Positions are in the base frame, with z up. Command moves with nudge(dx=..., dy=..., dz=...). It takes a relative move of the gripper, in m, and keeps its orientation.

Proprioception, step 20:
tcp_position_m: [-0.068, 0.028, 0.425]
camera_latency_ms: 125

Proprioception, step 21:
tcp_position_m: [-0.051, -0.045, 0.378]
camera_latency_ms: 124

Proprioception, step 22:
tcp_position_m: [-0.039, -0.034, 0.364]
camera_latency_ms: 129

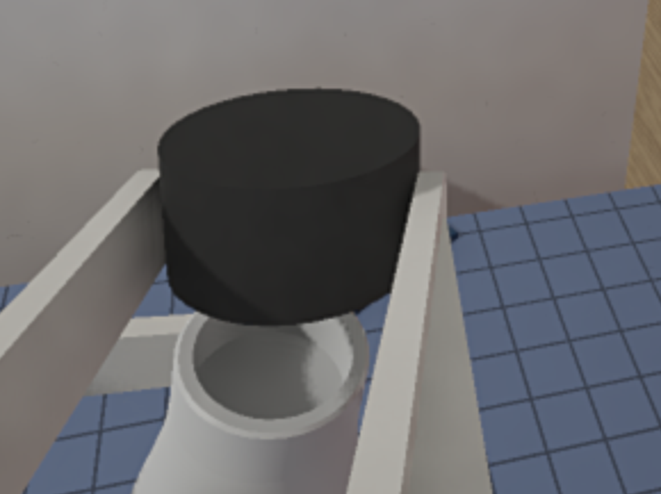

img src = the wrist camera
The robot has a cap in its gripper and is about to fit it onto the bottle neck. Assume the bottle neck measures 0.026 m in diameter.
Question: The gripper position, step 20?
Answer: [-0.068, 0.028, 0.425]
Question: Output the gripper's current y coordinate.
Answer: -0.034 m
